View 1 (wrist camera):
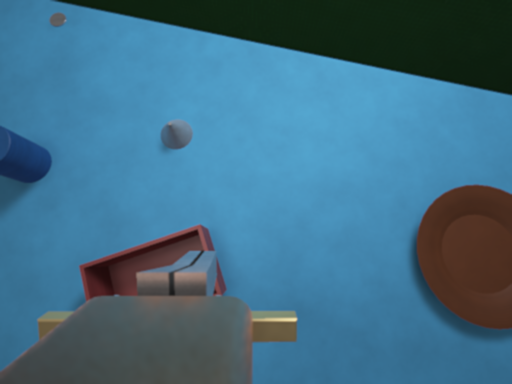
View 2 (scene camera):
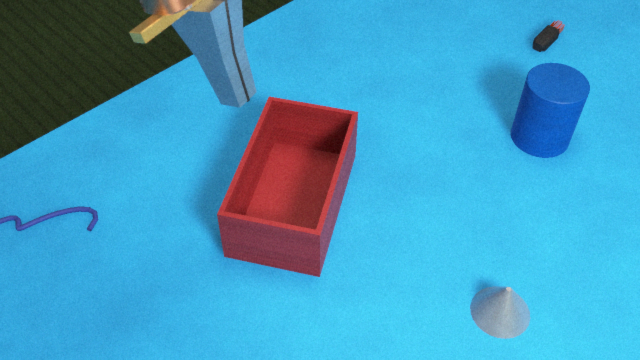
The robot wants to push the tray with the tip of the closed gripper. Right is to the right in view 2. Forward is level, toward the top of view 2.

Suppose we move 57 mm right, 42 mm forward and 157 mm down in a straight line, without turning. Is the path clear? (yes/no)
no
